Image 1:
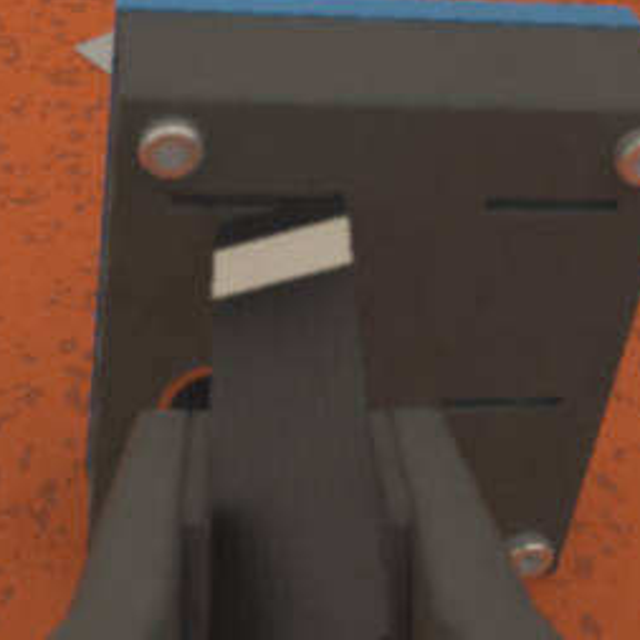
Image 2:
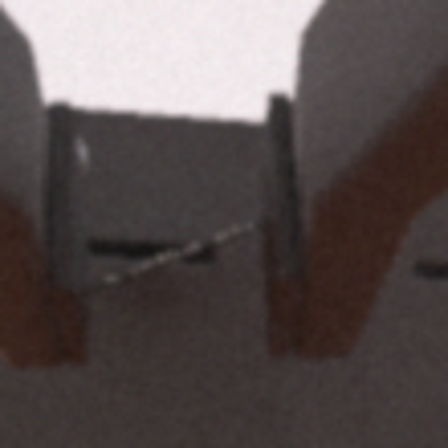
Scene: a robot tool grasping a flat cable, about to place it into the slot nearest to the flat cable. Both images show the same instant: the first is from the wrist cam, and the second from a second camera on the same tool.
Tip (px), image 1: [279, 209]
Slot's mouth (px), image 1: [242, 203]
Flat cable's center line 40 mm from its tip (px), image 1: [293, 593]
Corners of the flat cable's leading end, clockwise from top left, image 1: [217, 224], [341, 190], [343, 194], [219, 228]
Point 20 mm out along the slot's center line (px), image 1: [263, 356]
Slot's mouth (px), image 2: [133, 251]
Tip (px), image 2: [176, 255]
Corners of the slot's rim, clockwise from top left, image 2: [53, 237], [215, 248], [213, 265], [52, 254]
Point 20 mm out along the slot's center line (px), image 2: [151, 250]
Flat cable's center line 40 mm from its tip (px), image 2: [174, 259]
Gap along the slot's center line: 1 mm
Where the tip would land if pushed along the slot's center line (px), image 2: [175, 255]
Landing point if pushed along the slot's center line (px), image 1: [279, 204]
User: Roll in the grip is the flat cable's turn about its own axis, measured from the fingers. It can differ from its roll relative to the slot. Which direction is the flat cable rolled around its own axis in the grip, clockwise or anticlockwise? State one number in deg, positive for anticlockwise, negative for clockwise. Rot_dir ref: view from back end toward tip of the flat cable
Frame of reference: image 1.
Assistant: 19
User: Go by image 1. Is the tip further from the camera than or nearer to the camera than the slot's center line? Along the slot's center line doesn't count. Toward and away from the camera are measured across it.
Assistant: Further
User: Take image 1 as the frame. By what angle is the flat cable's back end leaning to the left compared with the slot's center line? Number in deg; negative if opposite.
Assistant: 6
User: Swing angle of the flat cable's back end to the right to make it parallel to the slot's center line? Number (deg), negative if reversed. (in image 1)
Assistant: 6
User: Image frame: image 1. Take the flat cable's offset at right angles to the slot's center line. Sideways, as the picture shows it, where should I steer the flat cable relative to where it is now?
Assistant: Further left
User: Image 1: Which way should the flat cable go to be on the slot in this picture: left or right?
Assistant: left
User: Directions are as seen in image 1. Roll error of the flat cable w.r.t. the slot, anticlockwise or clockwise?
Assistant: Anticlockwise
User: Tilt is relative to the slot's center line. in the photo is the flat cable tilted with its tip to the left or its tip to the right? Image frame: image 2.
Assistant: right
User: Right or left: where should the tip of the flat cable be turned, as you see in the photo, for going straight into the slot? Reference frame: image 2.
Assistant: left
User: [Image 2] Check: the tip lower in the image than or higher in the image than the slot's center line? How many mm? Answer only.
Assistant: 0 mm
